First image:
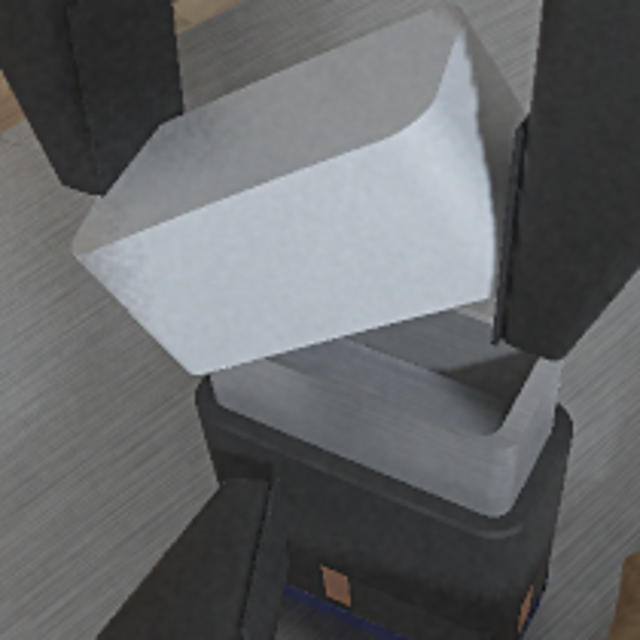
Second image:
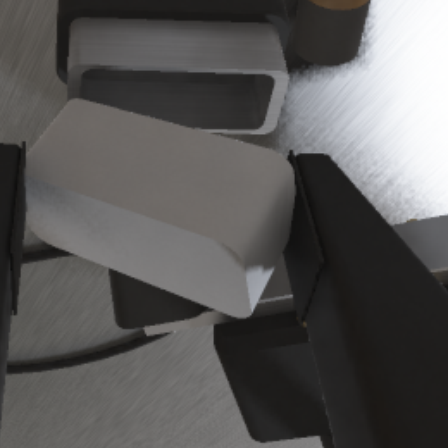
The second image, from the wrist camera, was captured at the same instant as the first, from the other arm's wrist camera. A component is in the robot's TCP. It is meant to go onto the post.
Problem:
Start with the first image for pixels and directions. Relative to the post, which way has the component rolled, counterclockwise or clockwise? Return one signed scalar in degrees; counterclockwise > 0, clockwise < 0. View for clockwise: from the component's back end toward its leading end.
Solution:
15.1

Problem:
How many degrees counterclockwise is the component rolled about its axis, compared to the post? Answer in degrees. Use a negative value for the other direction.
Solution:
15.1

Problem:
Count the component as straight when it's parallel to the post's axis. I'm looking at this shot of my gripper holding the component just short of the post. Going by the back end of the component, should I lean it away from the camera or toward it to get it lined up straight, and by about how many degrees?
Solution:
Toward the camera, 10.5°

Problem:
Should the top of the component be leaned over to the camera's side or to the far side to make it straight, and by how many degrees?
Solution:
To the camera's side, 10.5 degrees.

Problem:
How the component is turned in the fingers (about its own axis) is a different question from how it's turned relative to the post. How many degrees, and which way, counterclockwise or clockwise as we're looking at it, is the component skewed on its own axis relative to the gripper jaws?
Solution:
17.1 degrees counterclockwise

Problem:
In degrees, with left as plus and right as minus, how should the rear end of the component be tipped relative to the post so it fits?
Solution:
-29.3°

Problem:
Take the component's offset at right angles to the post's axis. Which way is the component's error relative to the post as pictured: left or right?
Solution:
Left

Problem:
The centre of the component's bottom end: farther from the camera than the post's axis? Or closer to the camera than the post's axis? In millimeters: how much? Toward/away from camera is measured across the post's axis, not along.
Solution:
2 mm closer

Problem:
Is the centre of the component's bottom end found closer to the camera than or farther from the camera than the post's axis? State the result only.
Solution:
Closer

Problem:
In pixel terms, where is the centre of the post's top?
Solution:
[376, 336]

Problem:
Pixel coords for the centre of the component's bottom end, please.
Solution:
[361, 267]

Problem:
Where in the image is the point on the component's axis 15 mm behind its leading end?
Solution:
[290, 178]

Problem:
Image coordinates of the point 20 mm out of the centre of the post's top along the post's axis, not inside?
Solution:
[370, 227]

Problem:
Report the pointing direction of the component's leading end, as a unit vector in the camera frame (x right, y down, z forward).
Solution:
[0.49, 0.59, 0.64]

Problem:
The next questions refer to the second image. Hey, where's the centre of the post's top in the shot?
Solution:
[174, 100]

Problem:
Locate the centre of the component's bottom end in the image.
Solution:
[177, 160]

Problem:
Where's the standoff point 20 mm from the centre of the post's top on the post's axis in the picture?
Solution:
[181, 170]

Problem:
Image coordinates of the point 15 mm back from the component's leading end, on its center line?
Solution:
[142, 214]

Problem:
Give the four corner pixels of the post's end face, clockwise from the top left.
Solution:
[67, 64], [291, 71], [273, 134], [66, 128]

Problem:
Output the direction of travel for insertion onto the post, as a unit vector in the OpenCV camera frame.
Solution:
[0.03, -0.70, 0.72]

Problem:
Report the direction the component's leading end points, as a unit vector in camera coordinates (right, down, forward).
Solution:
[0.53, -0.66, 0.53]

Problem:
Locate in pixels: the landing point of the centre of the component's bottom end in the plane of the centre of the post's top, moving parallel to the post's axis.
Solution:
[172, 108]

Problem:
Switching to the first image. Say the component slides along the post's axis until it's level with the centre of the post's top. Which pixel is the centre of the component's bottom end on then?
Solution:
[366, 348]

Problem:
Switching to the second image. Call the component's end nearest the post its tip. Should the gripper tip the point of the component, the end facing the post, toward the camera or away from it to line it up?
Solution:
Away from it

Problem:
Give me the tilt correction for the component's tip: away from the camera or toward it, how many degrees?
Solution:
Away from the camera, 1.6°
